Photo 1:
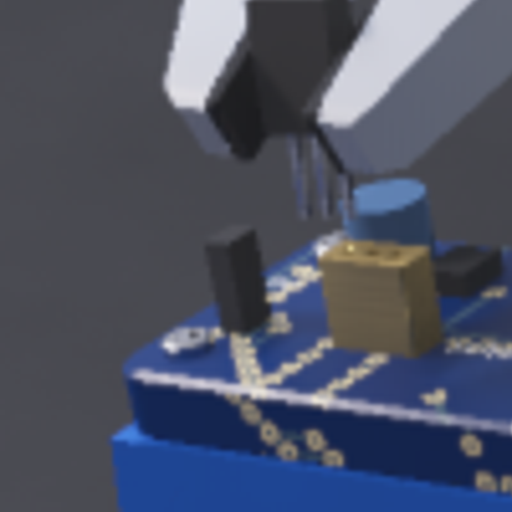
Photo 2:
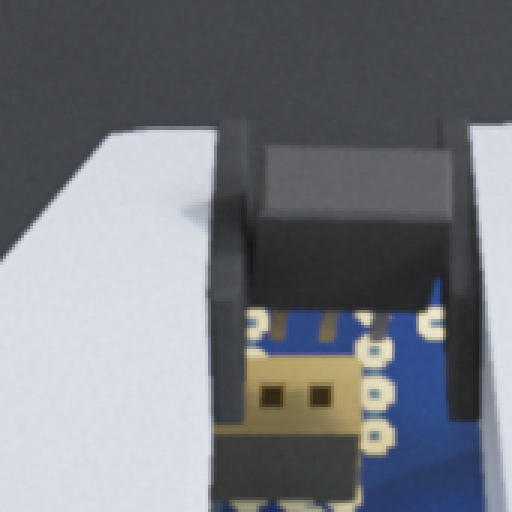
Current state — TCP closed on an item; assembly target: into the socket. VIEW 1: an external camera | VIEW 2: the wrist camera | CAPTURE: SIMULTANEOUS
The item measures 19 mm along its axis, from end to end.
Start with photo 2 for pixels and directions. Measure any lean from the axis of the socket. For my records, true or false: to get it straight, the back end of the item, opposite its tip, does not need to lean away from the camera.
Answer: False

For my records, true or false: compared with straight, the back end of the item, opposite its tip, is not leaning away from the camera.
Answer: True

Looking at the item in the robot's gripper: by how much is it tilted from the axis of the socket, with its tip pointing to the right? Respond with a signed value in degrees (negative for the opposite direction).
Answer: -3

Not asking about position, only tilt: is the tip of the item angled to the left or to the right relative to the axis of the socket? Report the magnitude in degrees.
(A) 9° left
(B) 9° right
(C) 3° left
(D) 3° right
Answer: C

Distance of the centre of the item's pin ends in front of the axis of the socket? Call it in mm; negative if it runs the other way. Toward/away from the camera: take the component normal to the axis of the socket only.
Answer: -1.6

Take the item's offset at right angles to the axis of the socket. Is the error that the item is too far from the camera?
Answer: Yes
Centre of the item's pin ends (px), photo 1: [328, 217]
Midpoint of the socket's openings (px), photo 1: [372, 252]
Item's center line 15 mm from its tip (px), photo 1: [302, 45]
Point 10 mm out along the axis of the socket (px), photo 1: [352, 143]
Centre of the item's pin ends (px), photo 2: [326, 334]
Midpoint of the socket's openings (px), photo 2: [271, 394]
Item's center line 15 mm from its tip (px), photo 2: [348, 219]
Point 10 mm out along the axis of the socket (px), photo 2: [271, 304]
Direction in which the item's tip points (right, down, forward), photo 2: [-0.08, 0.47, 0.88]
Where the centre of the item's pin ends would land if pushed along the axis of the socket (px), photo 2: [325, 367]
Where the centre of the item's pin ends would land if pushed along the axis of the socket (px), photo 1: [336, 257]
